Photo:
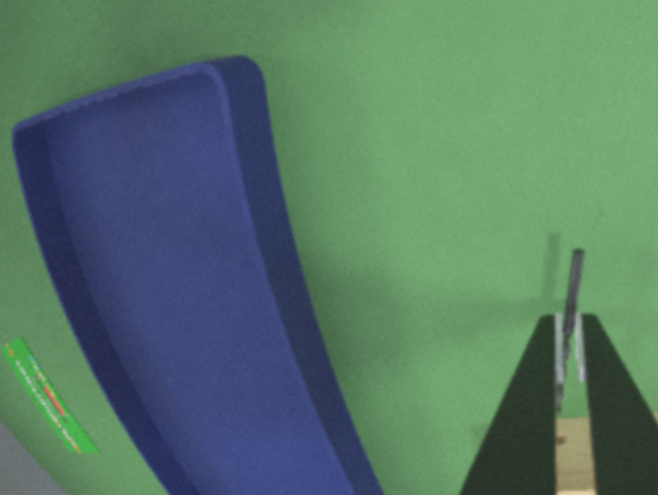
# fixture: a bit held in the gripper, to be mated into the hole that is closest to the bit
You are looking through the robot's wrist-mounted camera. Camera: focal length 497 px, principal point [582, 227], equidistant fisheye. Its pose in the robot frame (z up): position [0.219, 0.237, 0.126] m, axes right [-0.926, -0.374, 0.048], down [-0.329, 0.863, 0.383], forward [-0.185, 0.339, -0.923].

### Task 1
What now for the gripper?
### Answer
Tilt the bit's back end 8.7° left, pivoting on its leading end. Shift the bit 0.6 mm right and 0.8 mm away from the camera. Then guide it straight in.
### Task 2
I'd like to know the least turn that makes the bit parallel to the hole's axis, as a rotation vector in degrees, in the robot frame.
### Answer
[0, 0, 9]
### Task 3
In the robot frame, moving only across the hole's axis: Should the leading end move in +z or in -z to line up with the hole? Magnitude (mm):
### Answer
-z, 0.8 mm
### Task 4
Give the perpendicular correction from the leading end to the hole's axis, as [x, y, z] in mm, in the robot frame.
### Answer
[-0.5, -0.2, -0.8]
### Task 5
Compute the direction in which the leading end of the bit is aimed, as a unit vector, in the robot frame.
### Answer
[-0.25, 0.97, 0.00]
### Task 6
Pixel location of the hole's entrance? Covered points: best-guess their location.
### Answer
[559, 439]
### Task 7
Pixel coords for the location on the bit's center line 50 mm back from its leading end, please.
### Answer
[576, 271]
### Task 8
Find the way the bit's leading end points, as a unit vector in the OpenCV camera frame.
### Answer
[-0.13, 0.92, 0.37]
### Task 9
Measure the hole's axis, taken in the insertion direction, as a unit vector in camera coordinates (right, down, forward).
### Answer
[0.02, 0.92, 0.38]
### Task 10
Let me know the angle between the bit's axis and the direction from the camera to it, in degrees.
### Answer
46.7°
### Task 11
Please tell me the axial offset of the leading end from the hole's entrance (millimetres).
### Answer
13.9 mm
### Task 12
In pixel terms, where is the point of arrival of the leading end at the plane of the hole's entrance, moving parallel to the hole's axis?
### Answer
[558, 441]
